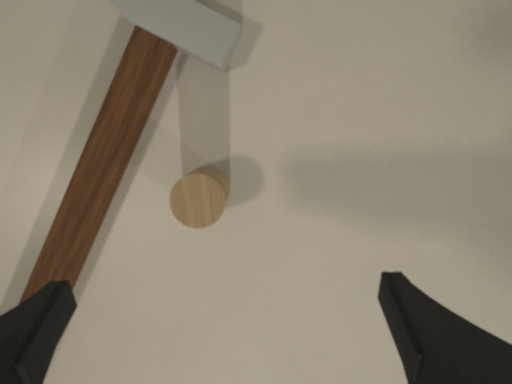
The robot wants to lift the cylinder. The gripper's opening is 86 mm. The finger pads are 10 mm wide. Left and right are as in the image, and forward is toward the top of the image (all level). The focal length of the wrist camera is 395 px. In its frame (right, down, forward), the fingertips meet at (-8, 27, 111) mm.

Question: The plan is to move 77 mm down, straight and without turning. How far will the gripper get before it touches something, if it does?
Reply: All the way
